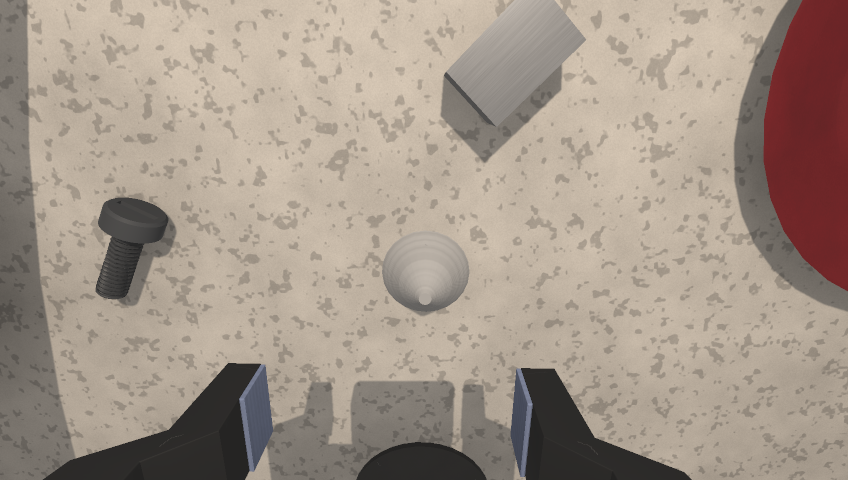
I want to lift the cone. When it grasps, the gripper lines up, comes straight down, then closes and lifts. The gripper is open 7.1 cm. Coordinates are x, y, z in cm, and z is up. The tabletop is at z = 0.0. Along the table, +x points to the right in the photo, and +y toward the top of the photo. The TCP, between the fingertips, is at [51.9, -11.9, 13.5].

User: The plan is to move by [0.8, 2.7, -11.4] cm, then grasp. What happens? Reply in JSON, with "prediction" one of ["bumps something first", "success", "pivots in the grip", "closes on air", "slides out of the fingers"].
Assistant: {"prediction": "closes on air"}

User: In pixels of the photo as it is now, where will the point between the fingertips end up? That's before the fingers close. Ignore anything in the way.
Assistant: [423, 212]
